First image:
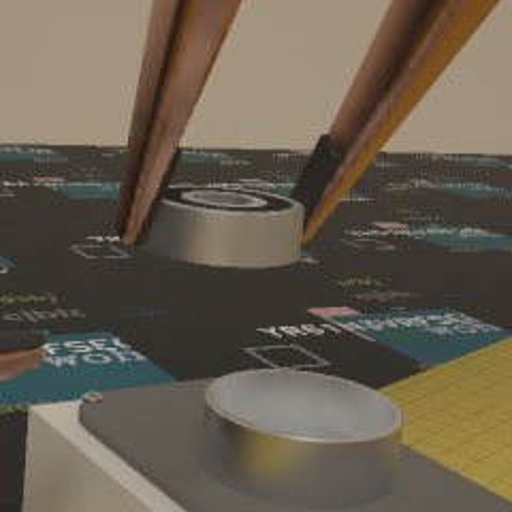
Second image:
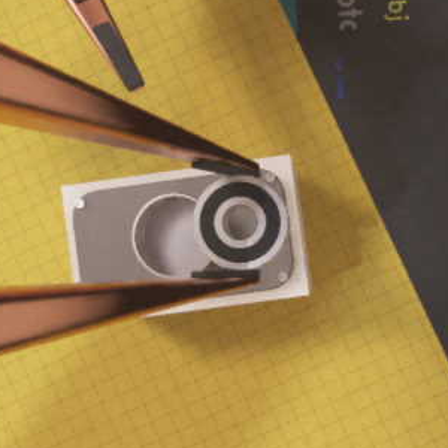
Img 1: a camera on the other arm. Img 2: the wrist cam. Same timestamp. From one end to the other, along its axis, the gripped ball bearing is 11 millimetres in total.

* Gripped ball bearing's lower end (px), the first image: [219, 248]
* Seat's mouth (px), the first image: [303, 401]
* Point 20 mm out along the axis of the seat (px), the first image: [314, 300]
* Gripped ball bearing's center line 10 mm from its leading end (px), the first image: [223, 202]
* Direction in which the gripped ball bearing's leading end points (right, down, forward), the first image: [-0.08, 0.98, 0.18]
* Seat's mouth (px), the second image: [174, 236]
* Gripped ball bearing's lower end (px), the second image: [245, 224]
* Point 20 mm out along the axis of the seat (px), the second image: [157, 233]
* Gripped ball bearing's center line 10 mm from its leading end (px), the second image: [240, 222]
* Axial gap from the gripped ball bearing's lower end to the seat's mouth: 22.1 mm
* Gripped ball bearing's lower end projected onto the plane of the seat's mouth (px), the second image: [254, 228]
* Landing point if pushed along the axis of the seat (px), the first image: [209, 346]
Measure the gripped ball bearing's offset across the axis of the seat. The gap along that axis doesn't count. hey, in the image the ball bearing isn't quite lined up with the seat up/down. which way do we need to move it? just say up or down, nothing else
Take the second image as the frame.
down
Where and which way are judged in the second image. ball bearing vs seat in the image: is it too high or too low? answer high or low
high
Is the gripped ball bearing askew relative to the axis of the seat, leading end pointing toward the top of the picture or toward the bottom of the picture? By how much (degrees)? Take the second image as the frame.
0°
